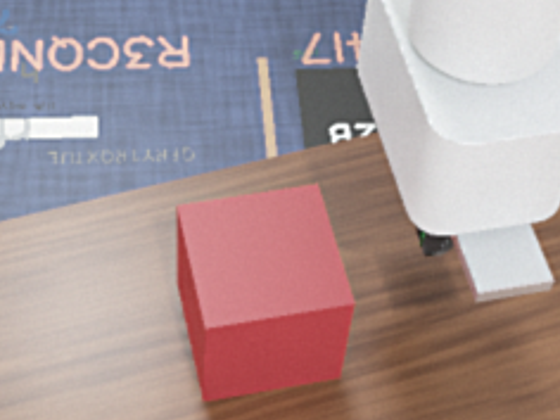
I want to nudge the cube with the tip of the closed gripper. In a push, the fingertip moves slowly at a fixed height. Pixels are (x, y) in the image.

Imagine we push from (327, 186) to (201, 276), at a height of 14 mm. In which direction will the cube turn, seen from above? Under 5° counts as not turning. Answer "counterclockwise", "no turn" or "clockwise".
counterclockwise
